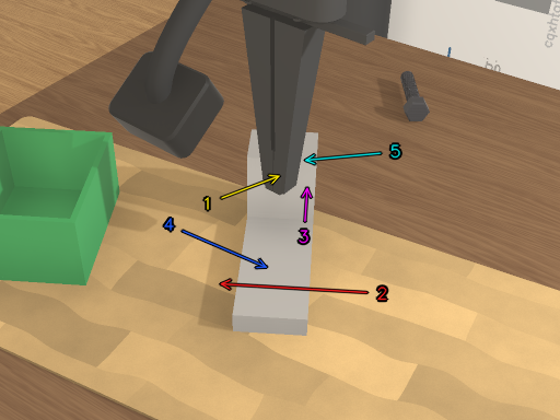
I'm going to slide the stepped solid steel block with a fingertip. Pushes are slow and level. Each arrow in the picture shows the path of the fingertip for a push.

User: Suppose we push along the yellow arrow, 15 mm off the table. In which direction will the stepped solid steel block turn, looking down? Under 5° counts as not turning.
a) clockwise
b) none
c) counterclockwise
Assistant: a
